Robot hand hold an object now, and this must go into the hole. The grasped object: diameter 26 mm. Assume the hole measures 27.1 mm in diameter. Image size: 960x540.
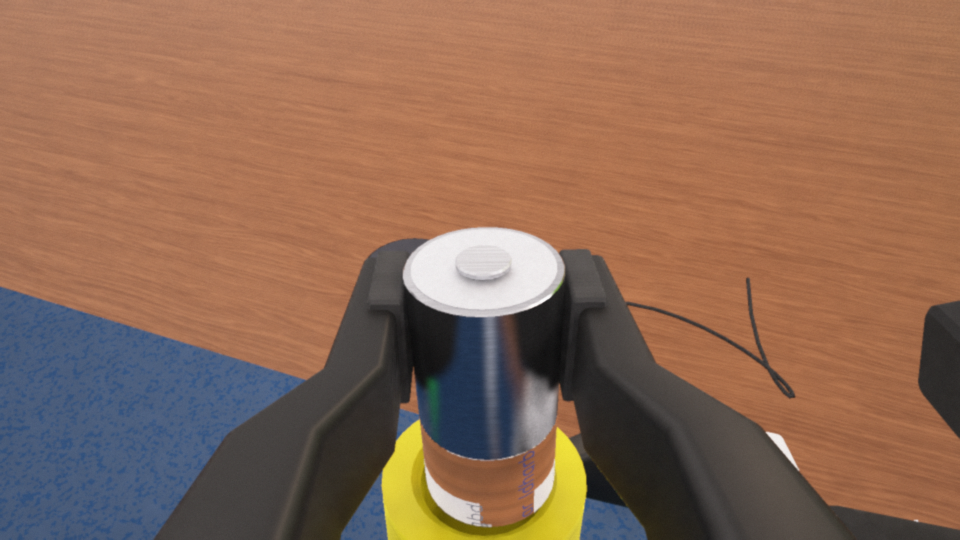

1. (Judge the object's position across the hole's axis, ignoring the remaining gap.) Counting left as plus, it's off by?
-1 mm
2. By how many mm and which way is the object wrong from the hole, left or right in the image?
1 mm right
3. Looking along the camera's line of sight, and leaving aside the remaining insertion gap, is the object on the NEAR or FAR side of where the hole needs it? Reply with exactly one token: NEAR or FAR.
NEAR
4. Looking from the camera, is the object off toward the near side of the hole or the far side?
Near side
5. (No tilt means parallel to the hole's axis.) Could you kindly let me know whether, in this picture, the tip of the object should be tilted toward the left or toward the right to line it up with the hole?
The tip should be tilted toward the left.
